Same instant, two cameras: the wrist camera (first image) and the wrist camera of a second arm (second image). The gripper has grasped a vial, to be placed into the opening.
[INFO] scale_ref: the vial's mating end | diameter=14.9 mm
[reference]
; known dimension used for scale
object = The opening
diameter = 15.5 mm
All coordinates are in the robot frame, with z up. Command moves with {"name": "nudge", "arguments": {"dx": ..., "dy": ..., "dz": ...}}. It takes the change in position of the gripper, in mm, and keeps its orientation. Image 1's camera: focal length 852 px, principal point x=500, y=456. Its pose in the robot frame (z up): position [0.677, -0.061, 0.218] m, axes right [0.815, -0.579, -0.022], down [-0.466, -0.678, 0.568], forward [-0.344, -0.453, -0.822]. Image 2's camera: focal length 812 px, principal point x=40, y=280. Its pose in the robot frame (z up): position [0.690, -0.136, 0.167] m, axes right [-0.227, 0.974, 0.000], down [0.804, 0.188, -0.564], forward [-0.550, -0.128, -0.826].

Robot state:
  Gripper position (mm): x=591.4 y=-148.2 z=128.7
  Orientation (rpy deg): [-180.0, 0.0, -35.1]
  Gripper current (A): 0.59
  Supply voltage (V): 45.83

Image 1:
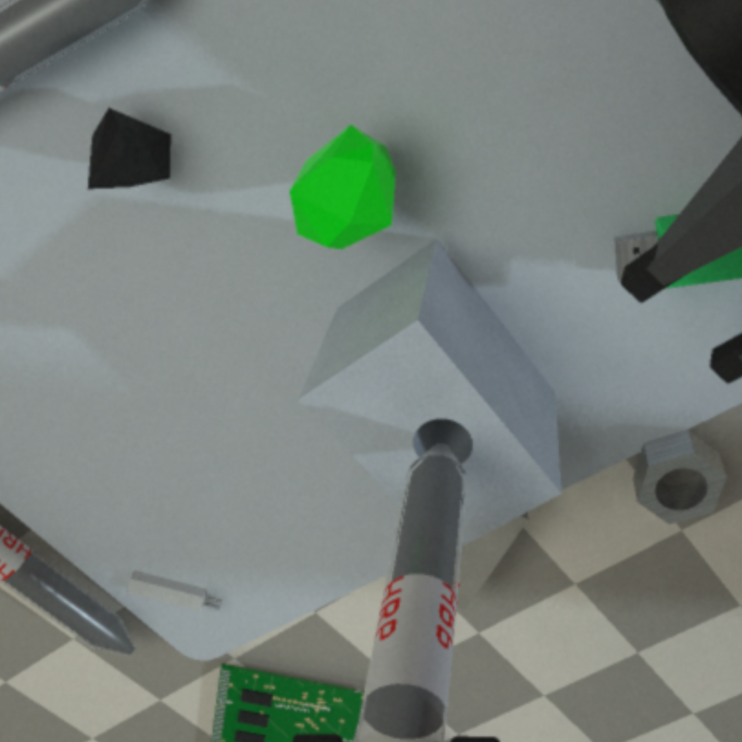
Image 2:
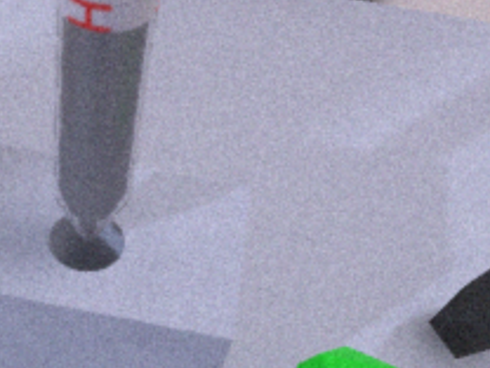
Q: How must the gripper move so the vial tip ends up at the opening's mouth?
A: {"name": "nudge", "arguments": {"dx": 0.1, "dy": -0.3, "dz": -2.6}}
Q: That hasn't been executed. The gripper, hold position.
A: {"name": "nudge", "arguments": {"dx": 0.0, "dy": 0.0, "dz": 0.0}}
